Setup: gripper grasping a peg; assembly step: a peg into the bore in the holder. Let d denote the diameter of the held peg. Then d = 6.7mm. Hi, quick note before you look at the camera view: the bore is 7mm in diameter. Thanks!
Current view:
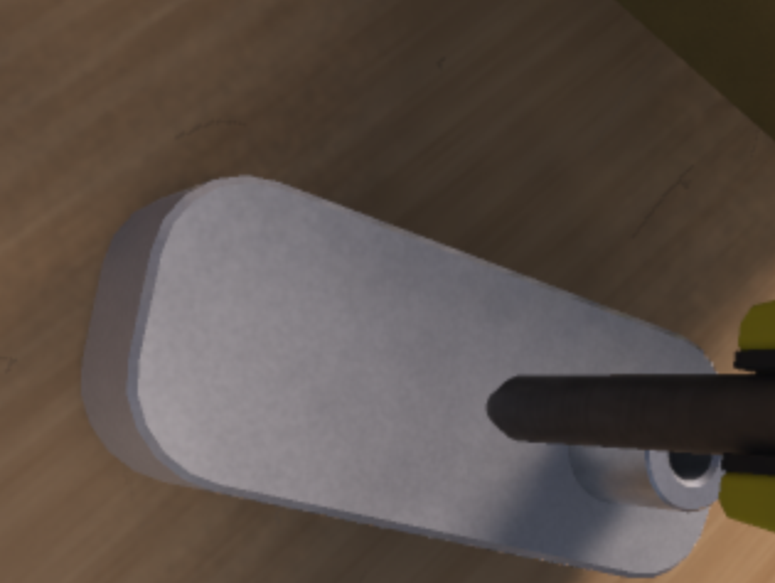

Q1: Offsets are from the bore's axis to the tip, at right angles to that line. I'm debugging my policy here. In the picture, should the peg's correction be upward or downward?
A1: Downward

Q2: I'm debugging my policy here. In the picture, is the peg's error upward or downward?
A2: Upward

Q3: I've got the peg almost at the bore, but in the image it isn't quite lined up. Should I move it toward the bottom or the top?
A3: bottom

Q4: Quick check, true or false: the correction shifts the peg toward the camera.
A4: False

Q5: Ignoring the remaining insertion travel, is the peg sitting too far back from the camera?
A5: No.
